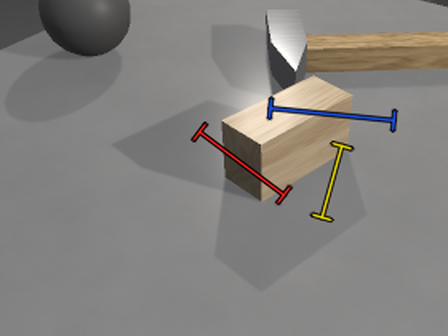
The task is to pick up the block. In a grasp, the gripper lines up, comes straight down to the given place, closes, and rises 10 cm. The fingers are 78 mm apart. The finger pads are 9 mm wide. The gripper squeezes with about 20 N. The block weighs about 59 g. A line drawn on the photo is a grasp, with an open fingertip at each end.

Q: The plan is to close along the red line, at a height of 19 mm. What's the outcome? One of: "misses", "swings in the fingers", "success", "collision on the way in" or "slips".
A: success
